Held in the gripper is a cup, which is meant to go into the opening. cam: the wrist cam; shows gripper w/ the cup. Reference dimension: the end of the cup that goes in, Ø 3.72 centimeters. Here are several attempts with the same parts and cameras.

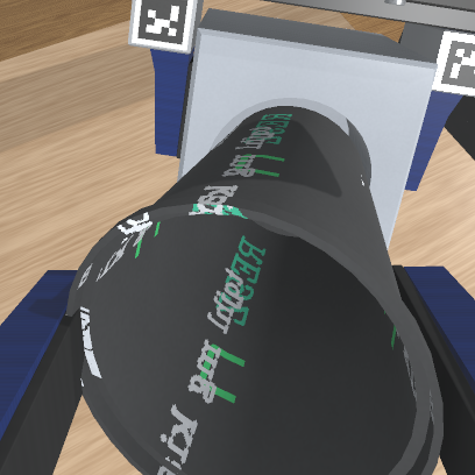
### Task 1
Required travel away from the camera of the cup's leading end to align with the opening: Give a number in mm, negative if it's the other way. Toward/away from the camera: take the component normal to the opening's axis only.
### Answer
3.5
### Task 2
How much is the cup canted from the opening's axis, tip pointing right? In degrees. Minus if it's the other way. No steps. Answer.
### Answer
13.7
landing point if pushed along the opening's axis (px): (287, 164)

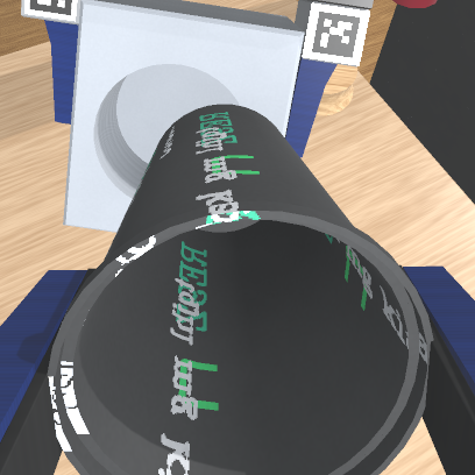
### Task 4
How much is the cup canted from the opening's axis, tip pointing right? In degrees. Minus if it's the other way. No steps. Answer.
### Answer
-5.0
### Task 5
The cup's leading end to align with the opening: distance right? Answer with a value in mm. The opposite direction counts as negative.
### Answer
-15.9
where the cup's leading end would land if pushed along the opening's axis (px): (223, 150)

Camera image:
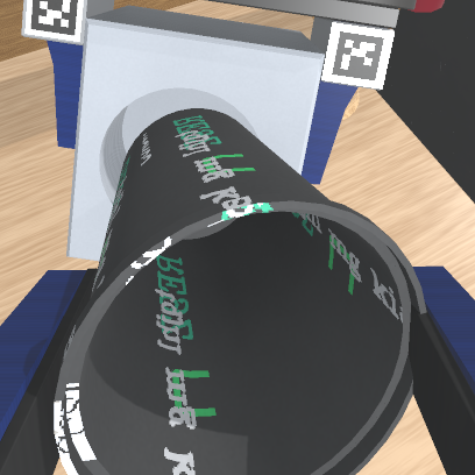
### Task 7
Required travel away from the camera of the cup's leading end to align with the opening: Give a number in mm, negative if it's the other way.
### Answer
1.1
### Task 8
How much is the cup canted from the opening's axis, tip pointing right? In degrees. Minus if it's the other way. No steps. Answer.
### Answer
-13.6
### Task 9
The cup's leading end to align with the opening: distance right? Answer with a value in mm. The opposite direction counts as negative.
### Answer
-3.6
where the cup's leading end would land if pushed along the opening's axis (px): (195, 167)

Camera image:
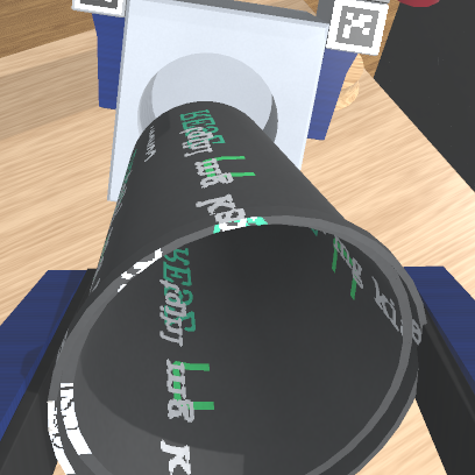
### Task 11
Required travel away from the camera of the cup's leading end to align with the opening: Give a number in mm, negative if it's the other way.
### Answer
-2.9
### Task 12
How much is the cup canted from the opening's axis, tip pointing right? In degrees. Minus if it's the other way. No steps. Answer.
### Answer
-11.5
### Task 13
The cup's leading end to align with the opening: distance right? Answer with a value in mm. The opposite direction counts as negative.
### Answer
-0.8
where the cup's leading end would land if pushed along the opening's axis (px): (208, 130)

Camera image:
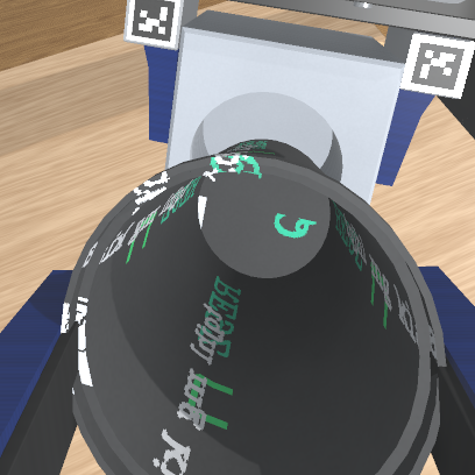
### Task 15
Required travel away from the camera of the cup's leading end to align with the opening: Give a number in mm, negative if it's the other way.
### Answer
-5.2
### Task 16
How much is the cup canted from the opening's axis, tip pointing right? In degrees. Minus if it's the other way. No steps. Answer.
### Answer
1.5
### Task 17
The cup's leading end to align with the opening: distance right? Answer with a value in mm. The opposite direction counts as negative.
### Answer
-0.4
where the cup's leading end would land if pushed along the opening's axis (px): (264, 180)

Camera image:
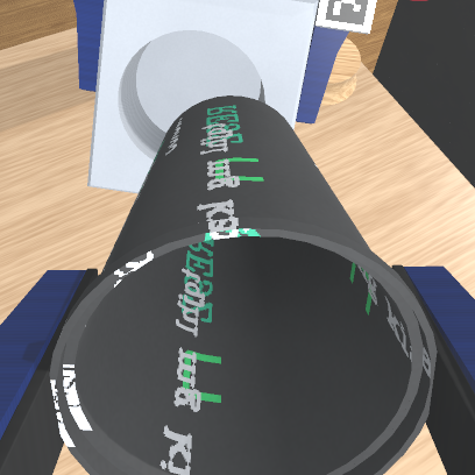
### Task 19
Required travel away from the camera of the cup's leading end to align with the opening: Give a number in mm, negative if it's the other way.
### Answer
-6.9
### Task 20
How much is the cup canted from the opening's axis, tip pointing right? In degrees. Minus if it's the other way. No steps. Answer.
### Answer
-3.6
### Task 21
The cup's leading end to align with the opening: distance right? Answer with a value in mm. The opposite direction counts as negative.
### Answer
-13.9
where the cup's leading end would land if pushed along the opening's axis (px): (231, 131)

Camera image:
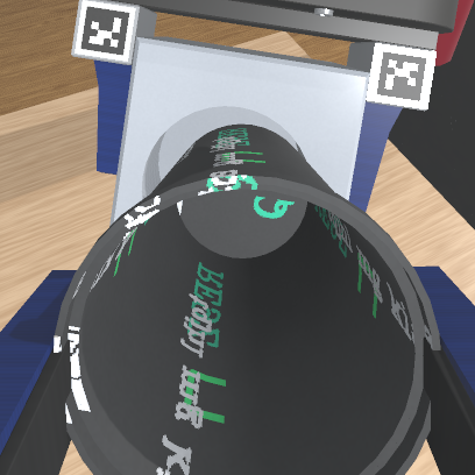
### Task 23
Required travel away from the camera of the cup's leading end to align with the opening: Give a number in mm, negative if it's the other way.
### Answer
-0.3
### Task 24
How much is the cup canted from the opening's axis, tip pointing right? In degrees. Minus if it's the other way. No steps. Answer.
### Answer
0.0
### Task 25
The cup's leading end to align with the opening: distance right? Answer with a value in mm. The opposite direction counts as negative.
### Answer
-4.1
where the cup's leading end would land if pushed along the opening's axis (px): (241, 192)

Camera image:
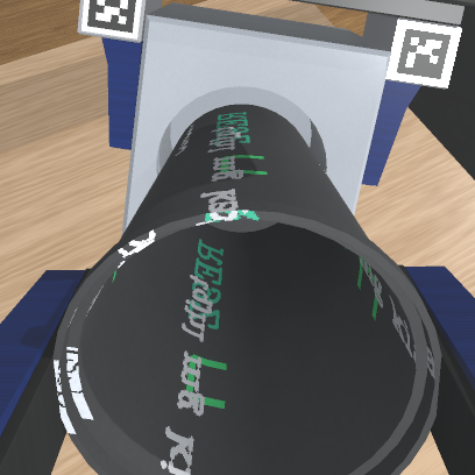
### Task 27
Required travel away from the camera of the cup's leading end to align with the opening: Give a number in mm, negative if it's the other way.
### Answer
0.0
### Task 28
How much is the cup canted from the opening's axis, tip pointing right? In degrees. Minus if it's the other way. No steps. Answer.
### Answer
0.0
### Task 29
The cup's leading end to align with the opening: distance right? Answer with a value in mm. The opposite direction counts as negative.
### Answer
0.0
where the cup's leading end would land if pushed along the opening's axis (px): (241, 168)
